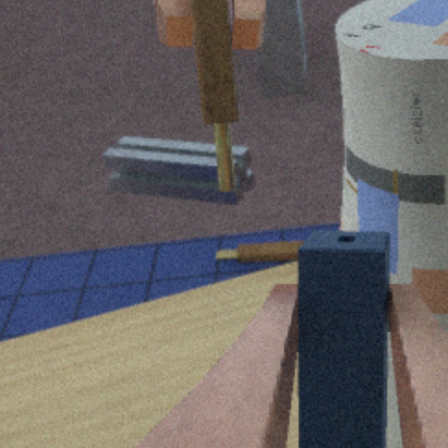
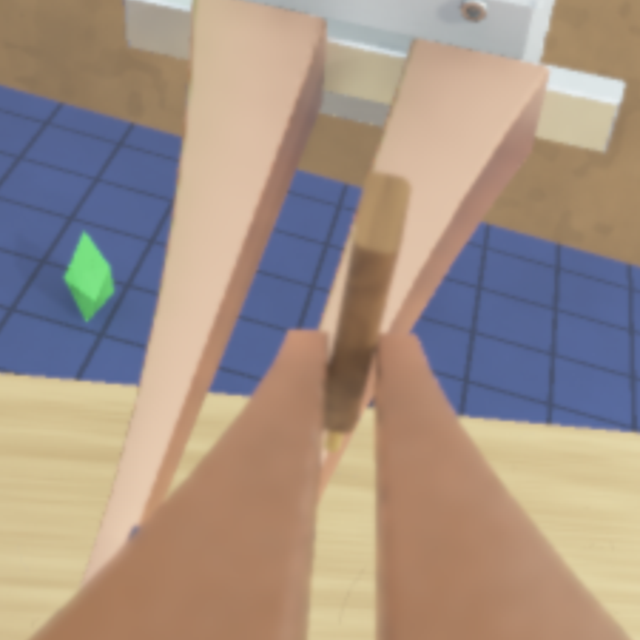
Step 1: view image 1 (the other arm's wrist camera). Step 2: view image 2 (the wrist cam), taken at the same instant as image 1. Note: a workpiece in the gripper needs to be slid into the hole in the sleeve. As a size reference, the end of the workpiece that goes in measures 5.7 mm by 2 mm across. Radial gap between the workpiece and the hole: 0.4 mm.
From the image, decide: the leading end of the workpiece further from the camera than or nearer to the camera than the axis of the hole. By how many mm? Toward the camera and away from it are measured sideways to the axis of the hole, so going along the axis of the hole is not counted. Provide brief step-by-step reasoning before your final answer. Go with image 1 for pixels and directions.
Image 1: tip at [227, 188], hole at [346, 239]
Image 2: tip at [334, 433], hole at [155, 602]
Let g be the gap along the axis, d the offset away from image 1's camera, and s the offset to the right in image 1
s ≈ -17.9 mm
In image 1 it looks 6.8 mm out along the axis: 0.98 g + 0.17 d + 0.01 s = 6.8
In image 2 it looks 14.9 mm out along the axis: 0.38 g - 0.83 d + 0.42 s = 14.9
Solving: g = 10.9 mm, d = -22.0 mm
So: nearer, 22.0 mm

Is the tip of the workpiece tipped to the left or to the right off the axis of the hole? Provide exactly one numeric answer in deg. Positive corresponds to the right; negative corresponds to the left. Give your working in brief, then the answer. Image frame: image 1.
Tip at [227, 188]
20 mm back along its center line: [213, 39]
If it were straight, that would be at [224, 39]
The difference has a component of 11.2 px to the left
At about 7.54 px/mm, that's 11.2 / 7.54 = 1.5 mm
Its tail end leans asin(1.5 / 20) = 4° that way, so its tip points to the right
So: 4

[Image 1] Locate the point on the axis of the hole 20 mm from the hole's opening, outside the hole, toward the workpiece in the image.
[347, 117]

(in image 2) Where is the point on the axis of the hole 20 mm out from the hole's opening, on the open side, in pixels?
[141, 535]

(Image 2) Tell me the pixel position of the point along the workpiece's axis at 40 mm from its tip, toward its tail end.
[374, 250]

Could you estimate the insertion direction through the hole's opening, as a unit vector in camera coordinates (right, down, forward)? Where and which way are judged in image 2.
[-0.05, 0.54, 0.84]

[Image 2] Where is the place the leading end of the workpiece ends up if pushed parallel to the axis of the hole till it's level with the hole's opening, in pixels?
[332, 473]

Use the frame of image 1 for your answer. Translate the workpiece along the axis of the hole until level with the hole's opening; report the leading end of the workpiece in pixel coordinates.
[229, 266]

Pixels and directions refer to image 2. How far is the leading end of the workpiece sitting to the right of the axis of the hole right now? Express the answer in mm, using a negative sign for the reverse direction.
23.4

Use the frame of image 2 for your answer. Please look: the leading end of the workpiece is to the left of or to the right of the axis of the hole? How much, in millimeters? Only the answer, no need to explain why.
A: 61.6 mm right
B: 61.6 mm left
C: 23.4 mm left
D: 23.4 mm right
D
